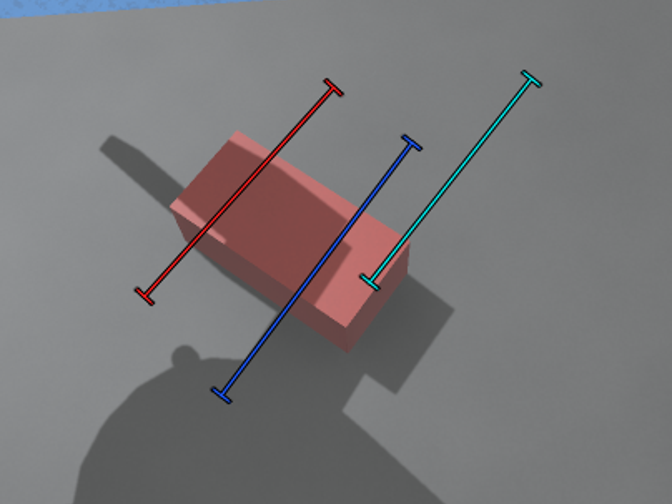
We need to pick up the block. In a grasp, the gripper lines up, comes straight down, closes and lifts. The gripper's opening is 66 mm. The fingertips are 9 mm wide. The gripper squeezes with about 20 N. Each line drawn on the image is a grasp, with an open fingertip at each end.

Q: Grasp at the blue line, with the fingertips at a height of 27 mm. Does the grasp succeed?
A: No.
